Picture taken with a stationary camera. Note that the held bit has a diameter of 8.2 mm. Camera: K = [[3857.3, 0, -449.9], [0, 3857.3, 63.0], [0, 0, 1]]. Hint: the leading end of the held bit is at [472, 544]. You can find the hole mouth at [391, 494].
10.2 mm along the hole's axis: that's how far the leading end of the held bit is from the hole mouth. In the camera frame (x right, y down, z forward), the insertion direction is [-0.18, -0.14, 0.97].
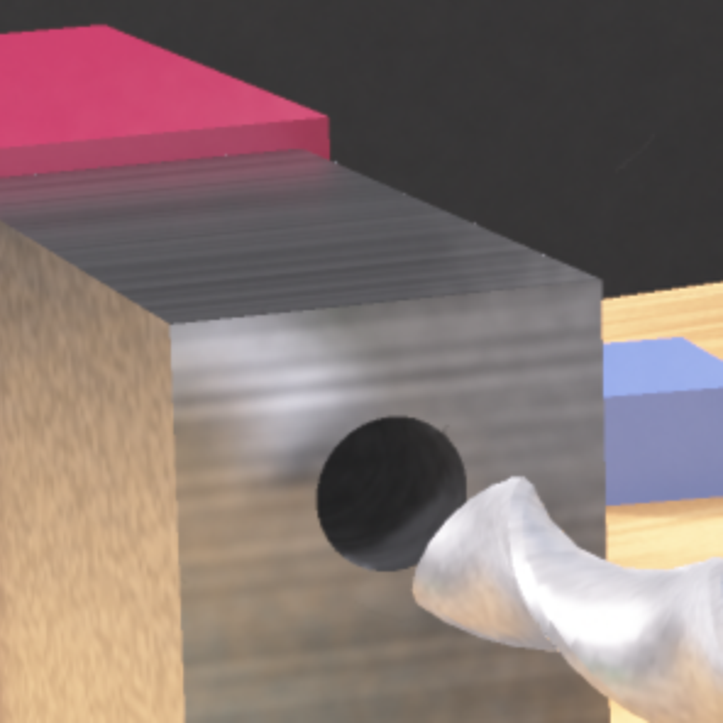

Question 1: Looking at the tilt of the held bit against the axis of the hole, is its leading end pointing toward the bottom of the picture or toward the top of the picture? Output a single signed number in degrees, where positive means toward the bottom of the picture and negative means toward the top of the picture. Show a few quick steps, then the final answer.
Leading end at [472, 544]
20 mm back along its center line: [661, 627]
If it were straight, that would be at [654, 660]
The difference has a component of 31.6 px toward the top of the picture
At about 21.46 px/mm, that's 31.6 / 21.46 = 1.5 mm
Its rear end leans asin(1.5 / 20) = 4° that way, so its leading end points toward the bottom of the picture
So: 4
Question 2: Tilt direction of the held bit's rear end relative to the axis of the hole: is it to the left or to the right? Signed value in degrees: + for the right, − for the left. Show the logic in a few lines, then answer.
Leading end at [472, 544]
20 mm back along its center line: [661, 627]
If it were straight, that would be at [654, 660]
The difference has a component of 6.0 px to the right
At about 20.68 px/mm, that's 6.0 / 20.68 = 0.3 mm
Its rear end leans asin(0.3 / 20) = 1° that way, so its leading end points to the left
So: 1
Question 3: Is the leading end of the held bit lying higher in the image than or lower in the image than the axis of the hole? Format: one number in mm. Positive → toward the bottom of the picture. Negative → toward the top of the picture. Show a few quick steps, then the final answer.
Leading end at [472, 544], hole at [391, 494]
Gap along the axis ≈ 10.2 mm
Pushed straight in, it lands at [392, 493]
Its miss has a component of 0.5 px toward the top of the picture
Scale that way ≈ 18.46 px/mm
Offset = 0.5 / 18.46 = 0.0 mm
So: 0.0
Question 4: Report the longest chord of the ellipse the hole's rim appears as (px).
159
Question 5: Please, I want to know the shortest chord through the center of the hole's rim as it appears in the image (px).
145
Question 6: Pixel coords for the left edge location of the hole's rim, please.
[316, 497]
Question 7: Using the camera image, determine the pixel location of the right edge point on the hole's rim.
[466, 490]
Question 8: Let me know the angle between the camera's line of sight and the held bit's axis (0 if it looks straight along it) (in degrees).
27
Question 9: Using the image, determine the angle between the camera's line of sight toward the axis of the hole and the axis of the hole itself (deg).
27
